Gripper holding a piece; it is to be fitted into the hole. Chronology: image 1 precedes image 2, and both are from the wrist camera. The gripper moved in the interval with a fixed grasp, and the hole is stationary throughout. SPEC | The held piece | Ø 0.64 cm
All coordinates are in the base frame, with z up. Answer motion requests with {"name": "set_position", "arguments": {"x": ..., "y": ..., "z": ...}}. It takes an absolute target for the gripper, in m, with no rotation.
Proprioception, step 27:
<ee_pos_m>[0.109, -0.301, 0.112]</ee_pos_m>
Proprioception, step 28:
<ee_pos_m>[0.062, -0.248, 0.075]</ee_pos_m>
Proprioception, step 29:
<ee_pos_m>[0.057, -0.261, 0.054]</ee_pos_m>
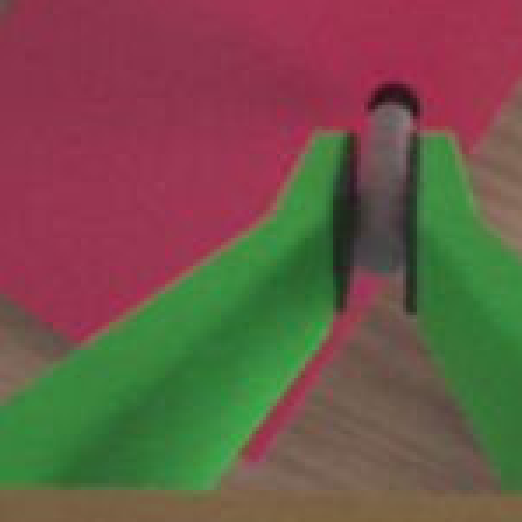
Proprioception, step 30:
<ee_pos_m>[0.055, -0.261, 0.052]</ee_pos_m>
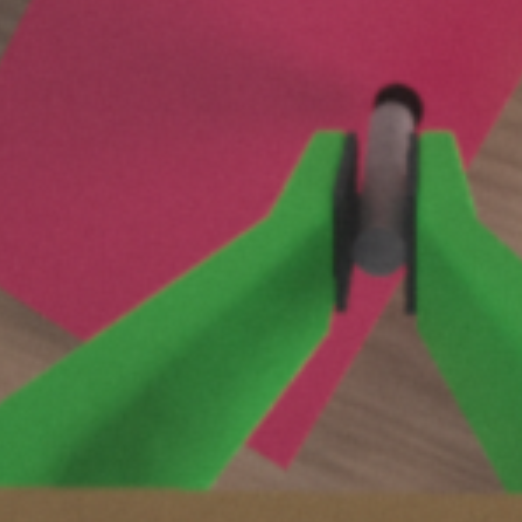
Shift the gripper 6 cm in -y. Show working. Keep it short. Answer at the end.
Now at [0.055, -0.261, 0.052]
Move by [0.000, -0.060, 0.000]
x: 0.055 + 0.000 = 0.055
y: -0.261 - 0.060 = -0.321
z: 0.052 + 0.000 = 0.052
Final answer: {"name": "set_position", "arguments": {"x": 0.055, "y": -0.321, "z": 0.052}}
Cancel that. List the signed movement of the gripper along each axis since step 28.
[-0.007, -0.013, -0.023]
